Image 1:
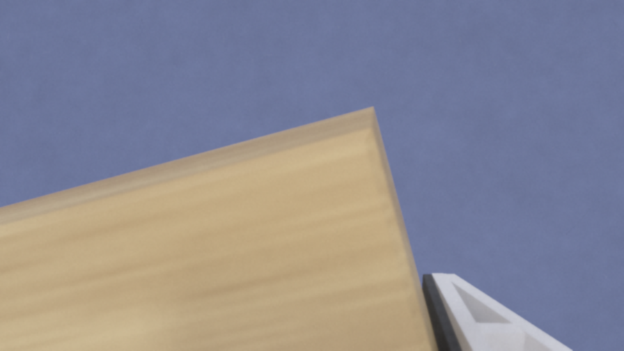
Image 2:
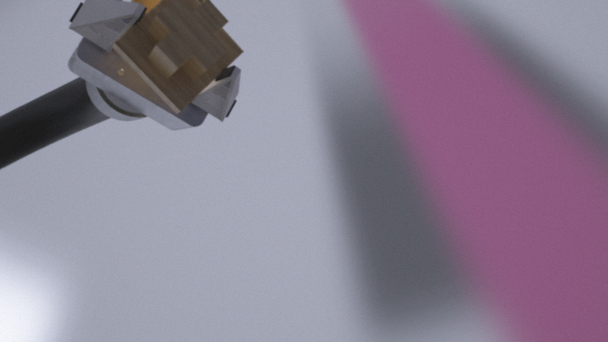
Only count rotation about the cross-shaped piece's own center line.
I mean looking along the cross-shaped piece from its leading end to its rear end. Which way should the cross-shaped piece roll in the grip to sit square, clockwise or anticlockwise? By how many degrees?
16.5 degrees anticlockwise
